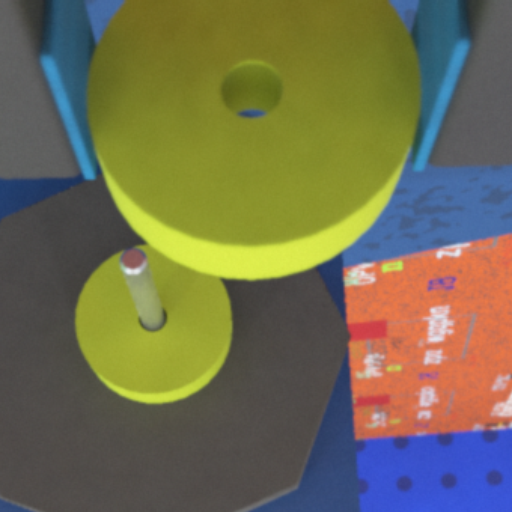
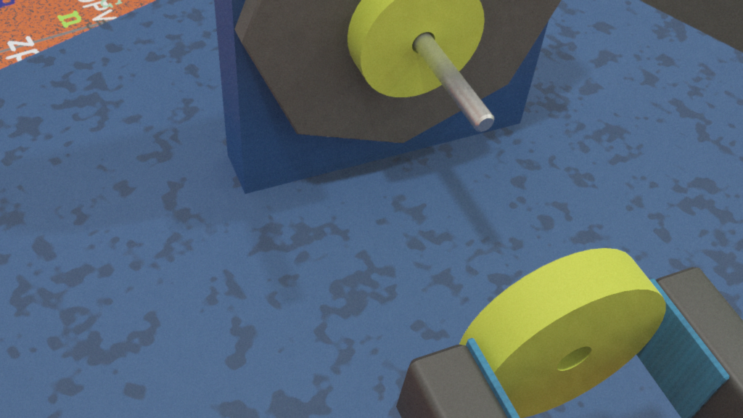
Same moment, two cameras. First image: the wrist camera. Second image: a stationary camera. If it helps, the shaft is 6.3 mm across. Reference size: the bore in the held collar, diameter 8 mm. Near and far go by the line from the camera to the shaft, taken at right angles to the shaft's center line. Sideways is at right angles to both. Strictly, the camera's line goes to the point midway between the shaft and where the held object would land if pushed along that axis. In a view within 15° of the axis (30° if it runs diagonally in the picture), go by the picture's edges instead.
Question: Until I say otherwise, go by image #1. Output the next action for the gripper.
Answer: Move the held collar 2.4 cm to the left and 1.5 cm away from the viewer. Then push it straight on.
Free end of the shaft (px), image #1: [132, 259]
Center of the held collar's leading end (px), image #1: [251, 135]
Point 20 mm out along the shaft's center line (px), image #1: [119, 220]
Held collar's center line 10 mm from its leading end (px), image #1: [251, 93]
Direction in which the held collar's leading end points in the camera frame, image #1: [0.06, 0.17, 0.98]
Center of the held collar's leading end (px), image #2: [546, 316]
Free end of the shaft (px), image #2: [485, 124]
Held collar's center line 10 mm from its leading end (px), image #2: [571, 355]
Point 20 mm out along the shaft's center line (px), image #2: [521, 172]
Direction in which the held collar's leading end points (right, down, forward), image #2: [-0.40, -0.70, 0.59]
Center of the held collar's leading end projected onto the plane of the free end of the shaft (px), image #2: [407, 112]
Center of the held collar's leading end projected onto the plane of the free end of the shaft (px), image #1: [250, 303]
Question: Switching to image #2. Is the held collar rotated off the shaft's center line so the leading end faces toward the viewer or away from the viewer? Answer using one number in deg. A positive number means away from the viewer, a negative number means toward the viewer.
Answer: 0
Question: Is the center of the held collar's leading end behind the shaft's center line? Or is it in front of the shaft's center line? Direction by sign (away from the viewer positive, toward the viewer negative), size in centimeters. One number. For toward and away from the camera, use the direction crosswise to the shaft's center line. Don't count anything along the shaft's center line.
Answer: -2.4
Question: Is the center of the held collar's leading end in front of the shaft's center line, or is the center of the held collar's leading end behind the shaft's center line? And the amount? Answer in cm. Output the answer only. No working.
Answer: In front, 2.4 cm
